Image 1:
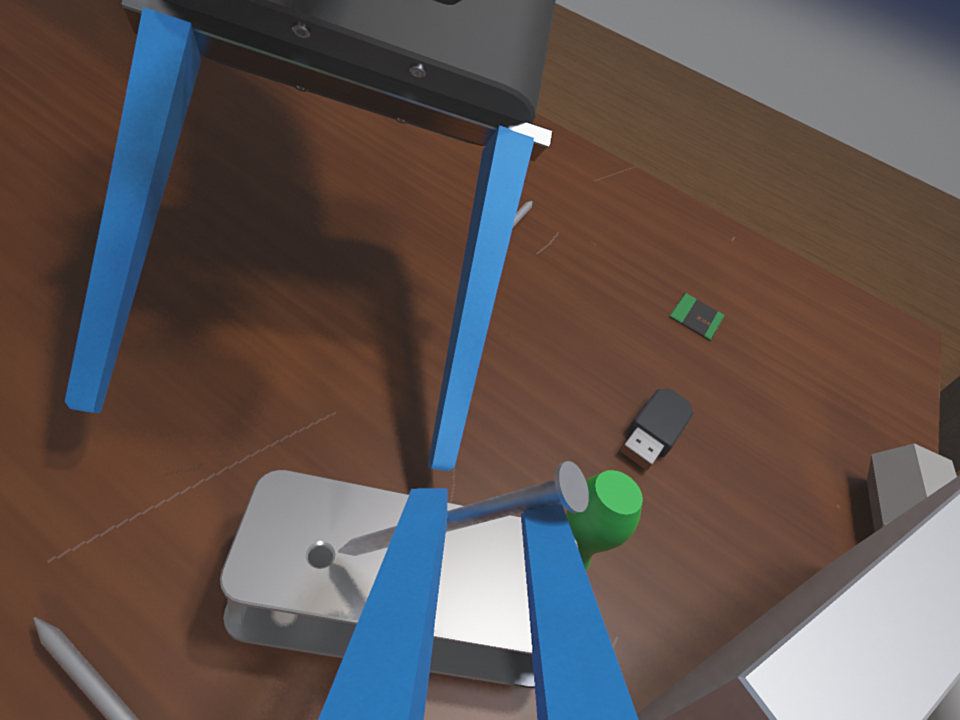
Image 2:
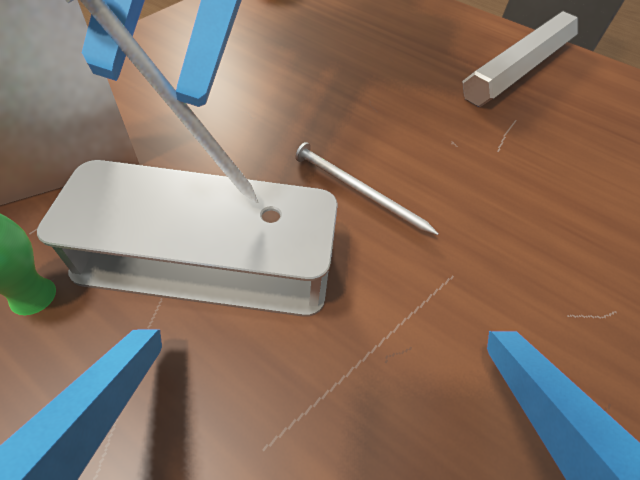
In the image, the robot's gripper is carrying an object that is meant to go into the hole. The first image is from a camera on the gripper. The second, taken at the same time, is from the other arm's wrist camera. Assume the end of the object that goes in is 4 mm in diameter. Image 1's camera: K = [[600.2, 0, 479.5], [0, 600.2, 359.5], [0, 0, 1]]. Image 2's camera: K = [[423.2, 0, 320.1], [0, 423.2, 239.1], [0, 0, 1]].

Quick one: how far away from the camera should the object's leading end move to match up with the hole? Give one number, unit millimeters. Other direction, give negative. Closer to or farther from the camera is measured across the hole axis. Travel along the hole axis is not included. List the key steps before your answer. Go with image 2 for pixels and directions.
Image 2: tip at [257, 202], hole at [270, 214]
Image 1: tip at [338, 551], hole at [320, 554]
Let g be the gap along the axis, d the offset away from image 2's camera, and s the offset to the right in image 2
s ≈ -3.8 mm
In image 2 it looks 3.7 mm out along the axis: 0.64 g + 0.77 d + 0.02 s = 3.7
In image 1 it looks 1.1 mm out along the axis: 0.44 g - 0.89 d - 0.13 s = 1.1
Solving: g = 4.2 mm, d = 1.4 mm
Answer: -1.4
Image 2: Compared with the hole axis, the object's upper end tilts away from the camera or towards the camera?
away
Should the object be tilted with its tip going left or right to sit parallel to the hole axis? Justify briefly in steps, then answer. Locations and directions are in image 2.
Tip at [257, 202]
50 mm back along its center line: [137, 55]
If it were straight, that would be at [245, 46]
The difference has a component of 118.1 px left
At about 4.58 px/mm, that's 118.1 / 4.58 = 25.8 mm
Its upper end leans asin(25.8 / 50) = 31° that way, so its tip points right
Answer: left
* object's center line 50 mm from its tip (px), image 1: [501, 506]
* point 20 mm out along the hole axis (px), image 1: [327, 512]
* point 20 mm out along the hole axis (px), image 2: [268, 168]
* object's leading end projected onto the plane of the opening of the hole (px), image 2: [258, 211]
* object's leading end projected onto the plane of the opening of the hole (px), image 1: [337, 559]
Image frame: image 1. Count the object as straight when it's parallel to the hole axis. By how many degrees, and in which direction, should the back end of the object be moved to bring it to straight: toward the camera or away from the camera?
10°, away from the camera
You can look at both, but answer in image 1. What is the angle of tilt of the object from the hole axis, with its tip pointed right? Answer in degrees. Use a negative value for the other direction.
-33
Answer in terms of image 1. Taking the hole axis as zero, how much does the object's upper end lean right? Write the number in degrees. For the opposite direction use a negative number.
+33
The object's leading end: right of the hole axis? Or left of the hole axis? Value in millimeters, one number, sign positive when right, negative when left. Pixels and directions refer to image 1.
+4.0
